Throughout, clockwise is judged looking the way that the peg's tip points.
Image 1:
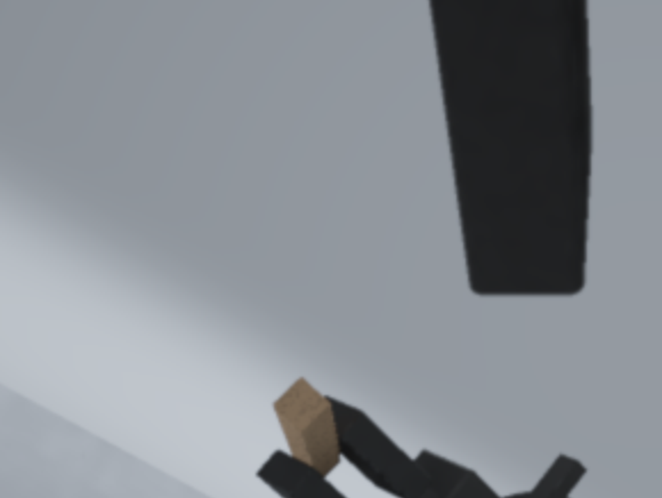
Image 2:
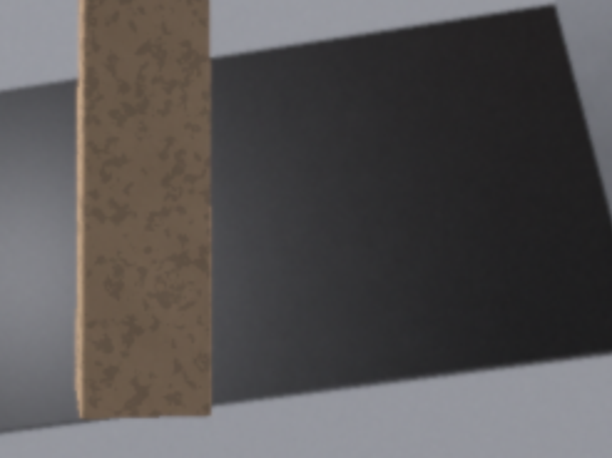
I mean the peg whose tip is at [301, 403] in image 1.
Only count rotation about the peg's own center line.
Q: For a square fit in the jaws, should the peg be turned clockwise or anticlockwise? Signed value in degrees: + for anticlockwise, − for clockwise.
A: -5
